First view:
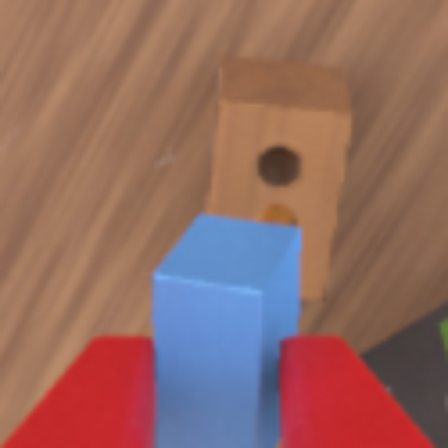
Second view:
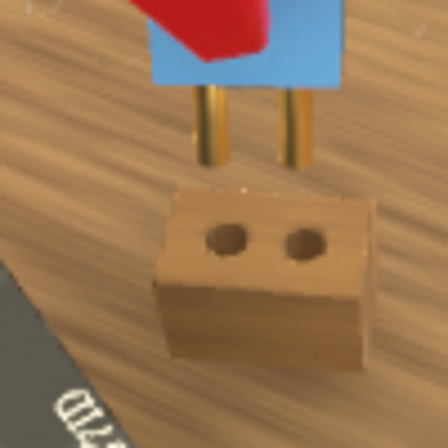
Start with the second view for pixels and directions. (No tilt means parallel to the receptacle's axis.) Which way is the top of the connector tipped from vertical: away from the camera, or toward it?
away
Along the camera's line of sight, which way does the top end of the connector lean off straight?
Away from the camera
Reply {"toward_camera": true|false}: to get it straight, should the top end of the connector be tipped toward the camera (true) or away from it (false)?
{"toward_camera": true}
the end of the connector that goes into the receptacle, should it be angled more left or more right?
right
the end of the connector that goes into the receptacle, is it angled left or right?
left
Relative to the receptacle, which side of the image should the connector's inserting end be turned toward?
Right
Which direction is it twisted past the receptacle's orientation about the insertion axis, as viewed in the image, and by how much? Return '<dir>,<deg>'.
counterclockwise,6
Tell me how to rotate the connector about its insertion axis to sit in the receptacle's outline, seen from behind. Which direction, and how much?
Clockwise, 6 degrees
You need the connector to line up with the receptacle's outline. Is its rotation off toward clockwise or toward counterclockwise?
It's off toward counterclockwise.
